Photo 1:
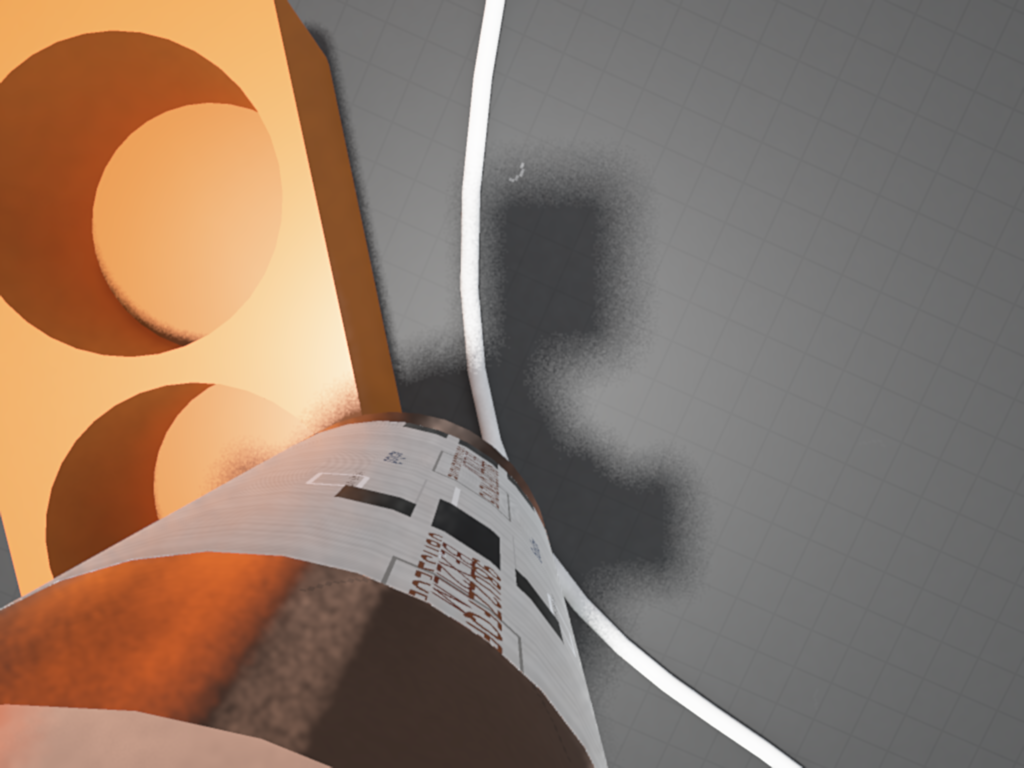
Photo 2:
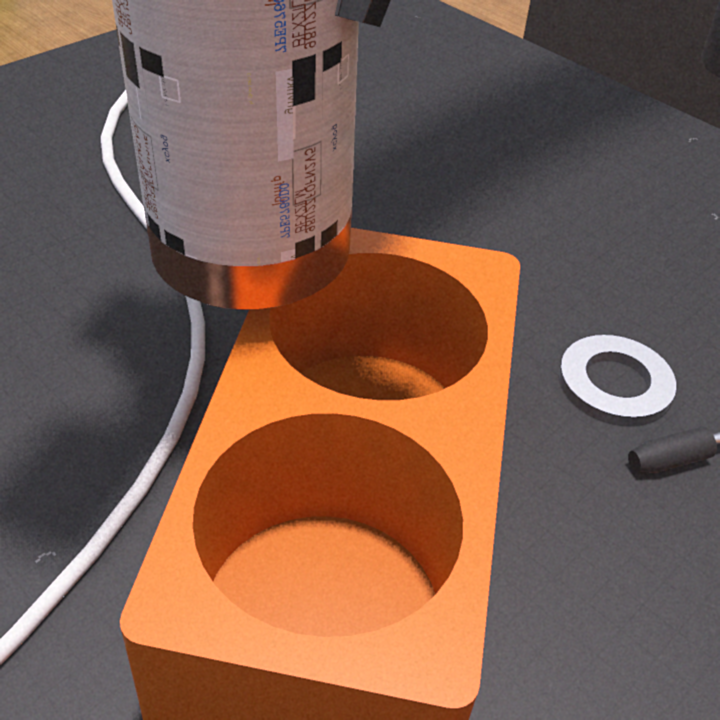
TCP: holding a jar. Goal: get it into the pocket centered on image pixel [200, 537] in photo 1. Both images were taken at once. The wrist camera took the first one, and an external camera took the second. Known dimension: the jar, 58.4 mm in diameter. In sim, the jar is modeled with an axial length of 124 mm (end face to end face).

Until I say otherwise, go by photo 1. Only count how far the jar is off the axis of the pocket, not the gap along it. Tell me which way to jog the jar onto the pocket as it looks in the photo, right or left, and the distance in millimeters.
Left, 42 millimeters
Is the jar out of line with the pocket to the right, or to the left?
right
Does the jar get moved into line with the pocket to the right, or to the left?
left
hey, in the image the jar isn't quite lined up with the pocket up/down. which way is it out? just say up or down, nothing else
down
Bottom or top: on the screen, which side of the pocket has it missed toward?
bottom
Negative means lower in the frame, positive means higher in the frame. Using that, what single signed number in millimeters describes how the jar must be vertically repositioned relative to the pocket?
+2 mm
